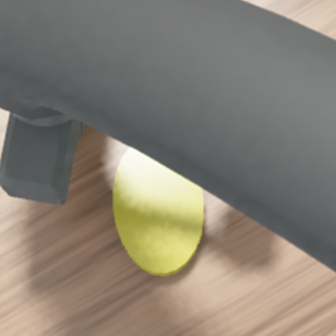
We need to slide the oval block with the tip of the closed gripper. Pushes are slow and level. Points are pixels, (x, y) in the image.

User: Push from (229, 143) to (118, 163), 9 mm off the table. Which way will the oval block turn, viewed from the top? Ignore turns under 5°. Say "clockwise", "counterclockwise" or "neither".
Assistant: counterclockwise
